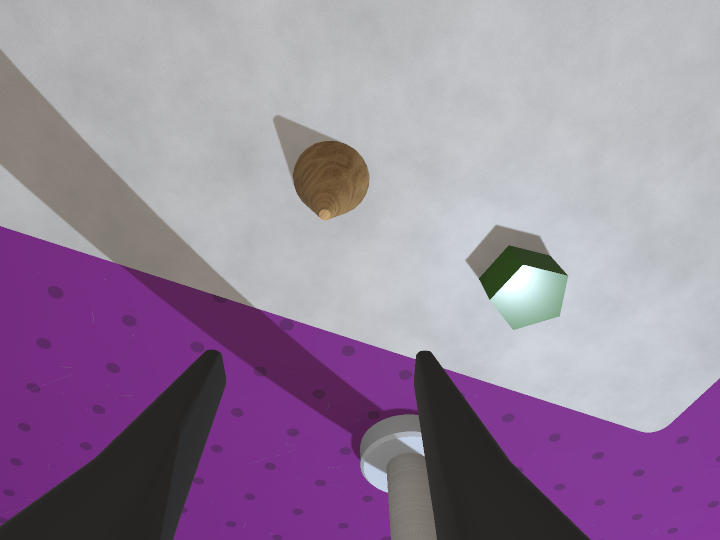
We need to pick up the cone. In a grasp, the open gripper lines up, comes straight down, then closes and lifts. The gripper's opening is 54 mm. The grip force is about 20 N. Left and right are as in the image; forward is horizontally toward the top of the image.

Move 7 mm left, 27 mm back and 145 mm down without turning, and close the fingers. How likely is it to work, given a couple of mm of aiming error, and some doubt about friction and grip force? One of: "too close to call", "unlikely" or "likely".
unlikely

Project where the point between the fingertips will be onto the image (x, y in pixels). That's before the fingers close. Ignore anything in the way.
(329, 239)
